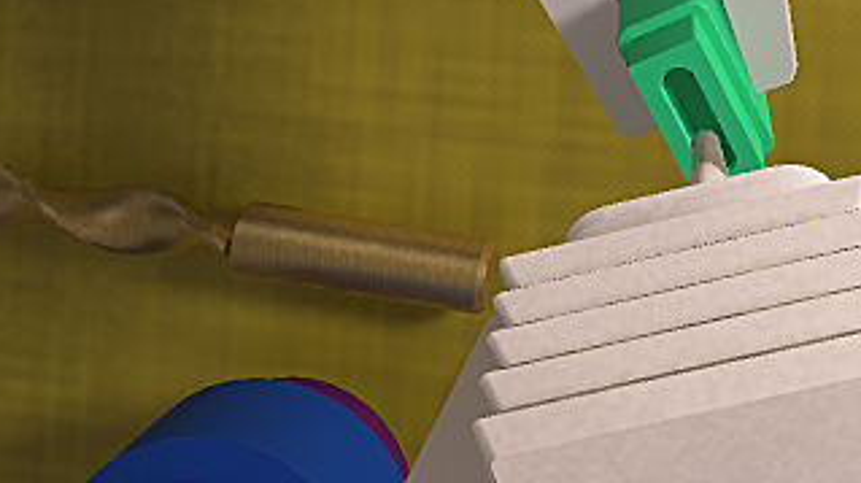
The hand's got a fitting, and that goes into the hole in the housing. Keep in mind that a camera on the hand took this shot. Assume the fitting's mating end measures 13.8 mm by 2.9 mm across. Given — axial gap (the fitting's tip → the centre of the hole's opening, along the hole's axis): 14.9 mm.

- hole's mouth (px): (698,122)
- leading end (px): (718,184)
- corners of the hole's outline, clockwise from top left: (657,78), (686,66), (737,165), (709,177)
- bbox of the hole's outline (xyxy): [657, 66, 737, 177]
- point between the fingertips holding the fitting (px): (729,326)
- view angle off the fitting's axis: 33°
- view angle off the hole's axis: 31°
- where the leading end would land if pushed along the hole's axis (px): (711,111)
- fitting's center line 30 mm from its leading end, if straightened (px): (735,386)
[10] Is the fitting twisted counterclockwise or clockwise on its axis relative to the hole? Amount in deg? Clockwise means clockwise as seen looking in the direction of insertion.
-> clockwise, 10°
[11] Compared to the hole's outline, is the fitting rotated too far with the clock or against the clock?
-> with
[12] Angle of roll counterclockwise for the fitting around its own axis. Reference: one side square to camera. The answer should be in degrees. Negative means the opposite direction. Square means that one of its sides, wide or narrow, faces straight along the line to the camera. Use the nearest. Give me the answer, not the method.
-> +10
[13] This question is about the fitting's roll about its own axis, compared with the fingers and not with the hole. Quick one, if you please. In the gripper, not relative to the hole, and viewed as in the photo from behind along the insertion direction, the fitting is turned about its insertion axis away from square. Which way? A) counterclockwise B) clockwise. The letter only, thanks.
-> A
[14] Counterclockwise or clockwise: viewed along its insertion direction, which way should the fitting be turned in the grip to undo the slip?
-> It should be turned clockwise in the grip.
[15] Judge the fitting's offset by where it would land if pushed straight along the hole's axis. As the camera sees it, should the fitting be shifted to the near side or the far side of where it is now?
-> the far side
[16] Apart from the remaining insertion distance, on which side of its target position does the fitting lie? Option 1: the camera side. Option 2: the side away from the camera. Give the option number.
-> 1
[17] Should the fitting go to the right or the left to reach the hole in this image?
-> The left
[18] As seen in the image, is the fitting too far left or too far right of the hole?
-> Too far right
